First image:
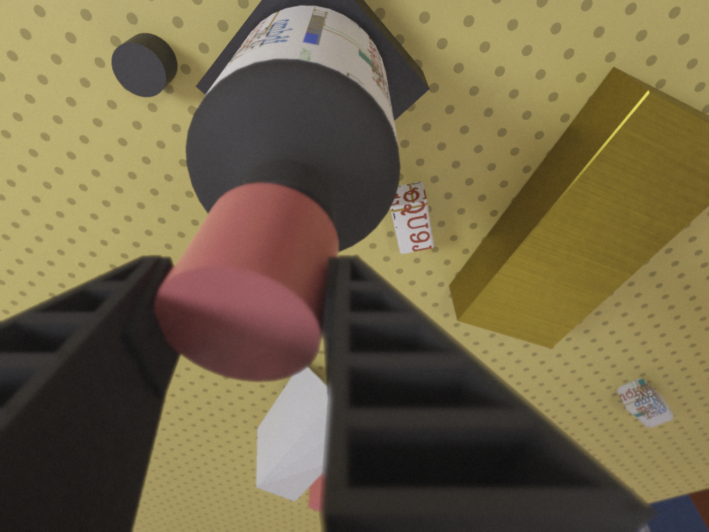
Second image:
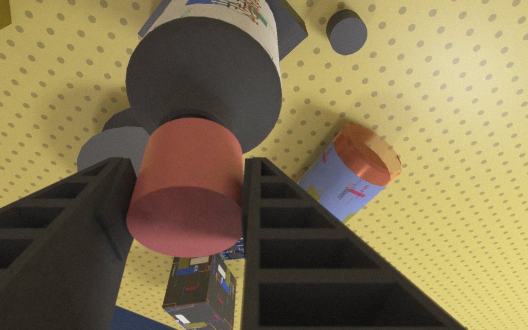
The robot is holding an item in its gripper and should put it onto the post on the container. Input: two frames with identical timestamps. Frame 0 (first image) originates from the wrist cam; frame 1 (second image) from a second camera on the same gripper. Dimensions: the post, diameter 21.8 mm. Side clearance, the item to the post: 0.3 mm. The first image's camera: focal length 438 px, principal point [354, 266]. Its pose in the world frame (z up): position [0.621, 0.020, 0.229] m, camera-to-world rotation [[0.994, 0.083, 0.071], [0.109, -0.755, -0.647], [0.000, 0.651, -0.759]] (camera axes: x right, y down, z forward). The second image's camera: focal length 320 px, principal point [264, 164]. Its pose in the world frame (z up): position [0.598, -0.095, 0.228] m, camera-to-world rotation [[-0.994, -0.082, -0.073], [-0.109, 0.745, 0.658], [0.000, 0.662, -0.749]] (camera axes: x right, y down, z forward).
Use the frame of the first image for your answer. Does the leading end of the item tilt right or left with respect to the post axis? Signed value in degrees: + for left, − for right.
-5
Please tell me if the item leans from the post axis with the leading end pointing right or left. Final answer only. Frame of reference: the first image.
Right
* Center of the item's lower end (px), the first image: [273, 241]
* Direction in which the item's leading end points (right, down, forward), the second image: [-0.09, -0.68, 0.73]
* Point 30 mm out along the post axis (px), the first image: [260, 335]
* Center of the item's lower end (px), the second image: [195, 156]
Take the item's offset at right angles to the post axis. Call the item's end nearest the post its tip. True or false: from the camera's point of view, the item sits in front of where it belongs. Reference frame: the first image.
True
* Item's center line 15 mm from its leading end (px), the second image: [191, 196]
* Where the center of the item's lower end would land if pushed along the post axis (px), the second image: [198, 142]
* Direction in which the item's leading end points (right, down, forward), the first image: [0.09, -0.63, 0.77]
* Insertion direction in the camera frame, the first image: [0.00, -0.65, 0.76]
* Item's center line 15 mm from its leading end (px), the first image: [253, 292]
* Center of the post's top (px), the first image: [283, 226]
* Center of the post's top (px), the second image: [194, 139]
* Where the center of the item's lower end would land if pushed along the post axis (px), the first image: [277, 222]
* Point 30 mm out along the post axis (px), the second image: [173, 220]
